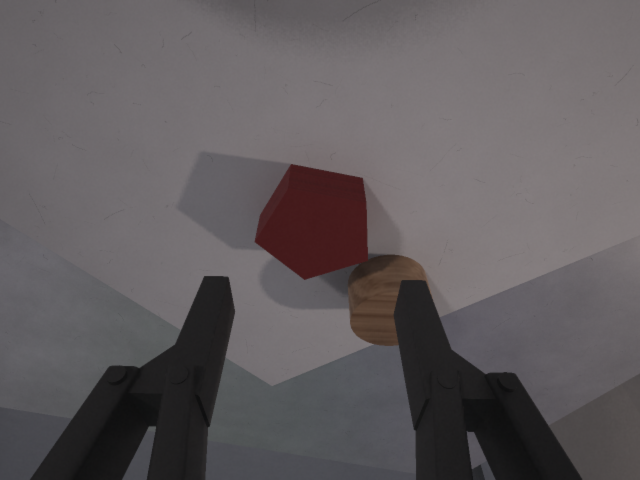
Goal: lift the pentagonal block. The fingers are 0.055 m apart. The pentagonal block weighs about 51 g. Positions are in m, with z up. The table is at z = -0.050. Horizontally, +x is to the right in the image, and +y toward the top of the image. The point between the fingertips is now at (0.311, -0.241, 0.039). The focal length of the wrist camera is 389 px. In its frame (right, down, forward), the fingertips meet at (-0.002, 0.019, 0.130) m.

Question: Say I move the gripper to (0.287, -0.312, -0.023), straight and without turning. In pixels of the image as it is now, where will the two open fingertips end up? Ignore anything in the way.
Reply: (228, 295) and (324, 297)

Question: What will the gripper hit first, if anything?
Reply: Nothing

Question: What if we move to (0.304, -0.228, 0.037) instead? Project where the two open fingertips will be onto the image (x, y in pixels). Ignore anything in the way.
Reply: (204, 263) and (379, 267)

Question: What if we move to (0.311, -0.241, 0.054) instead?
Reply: (223, 333) and (404, 336)

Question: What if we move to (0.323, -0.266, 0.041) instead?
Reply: (274, 342) and (422, 345)

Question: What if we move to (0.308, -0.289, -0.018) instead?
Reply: (259, 273) and (364, 275)
